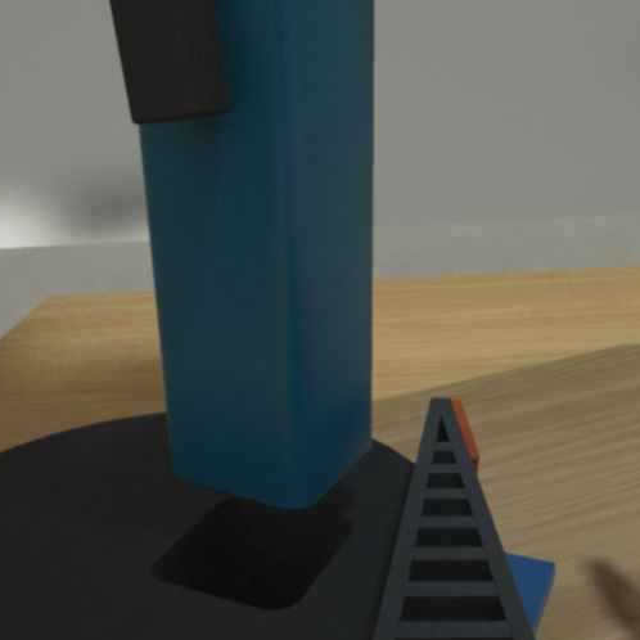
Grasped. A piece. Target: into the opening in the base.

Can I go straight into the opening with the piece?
No. Swing the piece's upper end 2 degrees left, pivoting on its tip. Twist it 2 degrees counterclockwise, as seen from its upper end. Shift the piece 0.56 cm left and 0.68 cm closer to the camera. Then guide it straight in.
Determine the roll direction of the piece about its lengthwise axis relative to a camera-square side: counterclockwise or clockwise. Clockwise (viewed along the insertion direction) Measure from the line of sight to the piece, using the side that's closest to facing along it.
Clockwise
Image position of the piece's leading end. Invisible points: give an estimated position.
(275, 460)
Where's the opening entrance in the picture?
(255, 546)
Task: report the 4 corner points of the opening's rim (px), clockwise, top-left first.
(139, 575), (230, 492), (361, 520), (288, 616)
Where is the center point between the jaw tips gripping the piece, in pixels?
(261, 112)
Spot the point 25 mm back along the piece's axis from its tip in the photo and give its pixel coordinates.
(269, 342)
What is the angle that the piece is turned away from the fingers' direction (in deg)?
9
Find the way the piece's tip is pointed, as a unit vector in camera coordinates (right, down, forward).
[0.01, 0.93, 0.37]
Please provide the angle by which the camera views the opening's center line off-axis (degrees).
56
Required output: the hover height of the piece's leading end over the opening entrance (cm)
1.48
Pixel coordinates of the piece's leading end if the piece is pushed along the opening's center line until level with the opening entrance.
(281, 524)
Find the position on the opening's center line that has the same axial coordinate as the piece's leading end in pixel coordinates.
(248, 480)
